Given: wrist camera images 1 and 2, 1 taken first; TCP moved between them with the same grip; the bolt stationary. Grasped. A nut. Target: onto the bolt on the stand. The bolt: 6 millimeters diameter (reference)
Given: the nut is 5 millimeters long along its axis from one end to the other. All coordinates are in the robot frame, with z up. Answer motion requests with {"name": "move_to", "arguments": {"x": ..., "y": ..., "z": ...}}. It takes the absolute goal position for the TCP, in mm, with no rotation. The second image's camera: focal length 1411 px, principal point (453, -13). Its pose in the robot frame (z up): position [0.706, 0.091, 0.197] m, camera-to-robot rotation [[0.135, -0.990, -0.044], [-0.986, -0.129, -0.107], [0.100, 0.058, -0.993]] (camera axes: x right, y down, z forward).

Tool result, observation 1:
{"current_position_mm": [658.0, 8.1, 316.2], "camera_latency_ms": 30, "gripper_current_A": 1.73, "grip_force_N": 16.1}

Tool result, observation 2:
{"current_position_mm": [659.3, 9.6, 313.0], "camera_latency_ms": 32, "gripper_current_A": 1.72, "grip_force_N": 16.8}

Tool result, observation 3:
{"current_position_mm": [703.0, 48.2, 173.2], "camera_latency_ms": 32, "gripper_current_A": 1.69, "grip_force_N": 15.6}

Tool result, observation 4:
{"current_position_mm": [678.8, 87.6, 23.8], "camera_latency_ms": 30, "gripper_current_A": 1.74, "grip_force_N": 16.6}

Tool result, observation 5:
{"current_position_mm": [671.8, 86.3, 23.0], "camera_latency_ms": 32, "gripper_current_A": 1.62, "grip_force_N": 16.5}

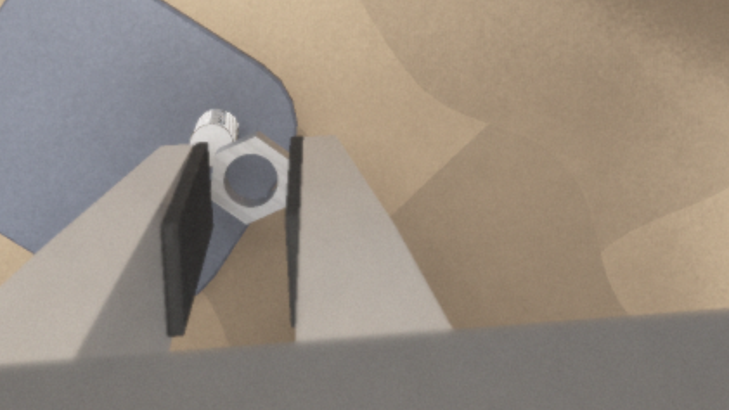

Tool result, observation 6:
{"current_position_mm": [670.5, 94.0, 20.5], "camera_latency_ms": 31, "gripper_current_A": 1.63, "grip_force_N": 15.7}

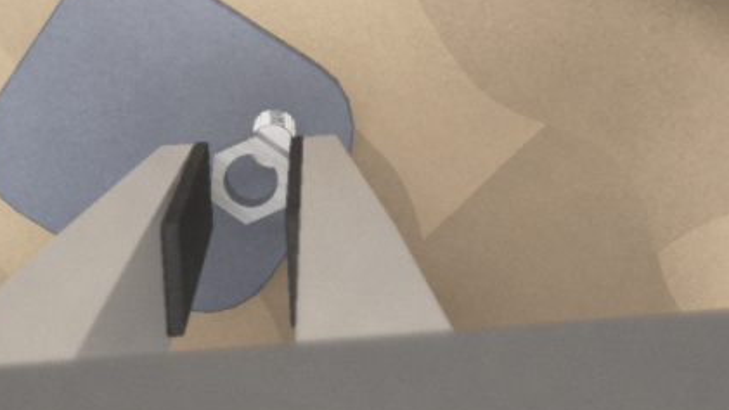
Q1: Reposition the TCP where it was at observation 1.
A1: {"name": "move_to", "arguments": {"x": 658.0, "y": 8.1, "z": 316.2}}
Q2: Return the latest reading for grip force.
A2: 15.7 N
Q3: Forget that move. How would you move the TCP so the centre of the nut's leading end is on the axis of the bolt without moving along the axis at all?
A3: {"name": "move_to", "arguments": {"x": 674.1, "y": 92.1, "z": 20.5}}
